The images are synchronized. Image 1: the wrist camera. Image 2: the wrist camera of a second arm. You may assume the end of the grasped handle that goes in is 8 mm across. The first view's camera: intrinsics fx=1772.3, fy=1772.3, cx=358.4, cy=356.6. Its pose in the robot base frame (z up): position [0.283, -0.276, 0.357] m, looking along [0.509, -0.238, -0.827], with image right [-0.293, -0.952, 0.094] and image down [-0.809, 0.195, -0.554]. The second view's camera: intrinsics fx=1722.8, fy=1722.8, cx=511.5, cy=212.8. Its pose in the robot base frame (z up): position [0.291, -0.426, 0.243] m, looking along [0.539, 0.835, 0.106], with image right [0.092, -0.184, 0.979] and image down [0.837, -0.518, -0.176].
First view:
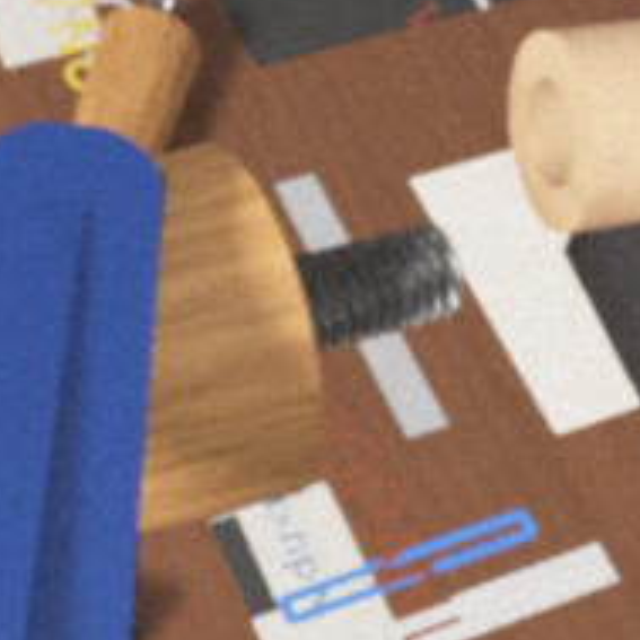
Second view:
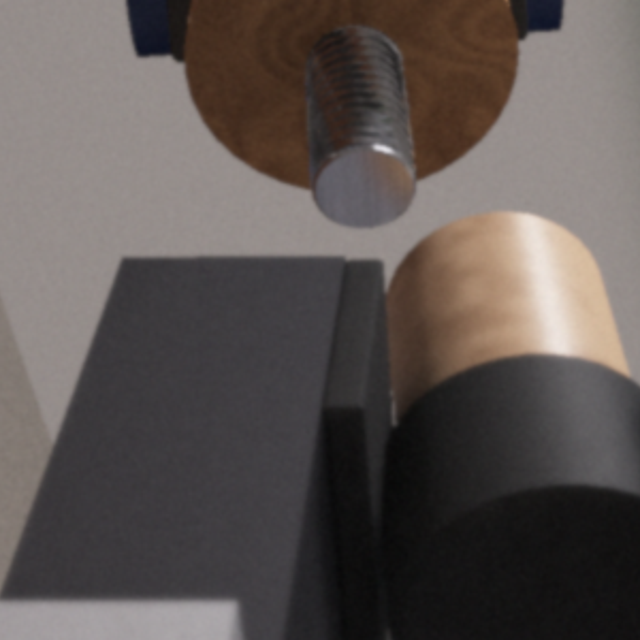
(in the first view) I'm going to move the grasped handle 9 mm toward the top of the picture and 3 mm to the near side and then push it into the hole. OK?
No. Swing the grasped handle's back end 5.3 deg toward the top of the picture and 4.8 deg to the far side, pivoting on its tip. Then make that move, and push it straight in.
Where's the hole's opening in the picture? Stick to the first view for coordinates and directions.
(550, 133)
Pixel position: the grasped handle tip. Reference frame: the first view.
(441, 268)
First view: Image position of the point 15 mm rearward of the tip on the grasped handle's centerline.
(265, 315)
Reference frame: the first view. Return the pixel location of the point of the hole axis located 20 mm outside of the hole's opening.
(304, 166)
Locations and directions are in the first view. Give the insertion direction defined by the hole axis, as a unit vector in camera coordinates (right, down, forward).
[0.94, -0.16, 0.29]
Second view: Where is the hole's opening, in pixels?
(494, 305)
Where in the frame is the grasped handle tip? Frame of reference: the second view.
(364, 190)
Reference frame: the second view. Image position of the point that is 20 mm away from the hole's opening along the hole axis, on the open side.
(467, 164)
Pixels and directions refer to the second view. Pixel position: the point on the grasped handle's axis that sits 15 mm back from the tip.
(354, 74)
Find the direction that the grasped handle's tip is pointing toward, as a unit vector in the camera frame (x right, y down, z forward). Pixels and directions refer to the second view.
[0.12, 0.63, -0.77]
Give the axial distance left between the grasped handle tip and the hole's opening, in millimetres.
9 mm
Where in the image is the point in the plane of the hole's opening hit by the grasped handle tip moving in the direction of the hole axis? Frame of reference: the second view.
(370, 259)
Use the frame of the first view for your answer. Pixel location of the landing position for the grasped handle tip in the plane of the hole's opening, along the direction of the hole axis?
(549, 252)
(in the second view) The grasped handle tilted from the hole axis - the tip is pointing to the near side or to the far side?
far side
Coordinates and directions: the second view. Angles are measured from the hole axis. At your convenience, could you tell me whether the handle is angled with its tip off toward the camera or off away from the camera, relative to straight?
Away
